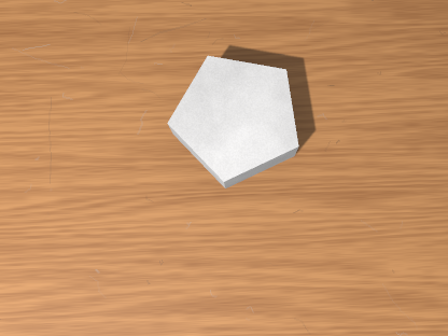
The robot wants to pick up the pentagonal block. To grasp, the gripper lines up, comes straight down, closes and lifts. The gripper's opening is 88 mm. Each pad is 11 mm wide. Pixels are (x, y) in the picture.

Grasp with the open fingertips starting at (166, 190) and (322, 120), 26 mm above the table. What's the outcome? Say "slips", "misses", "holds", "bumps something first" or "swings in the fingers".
misses
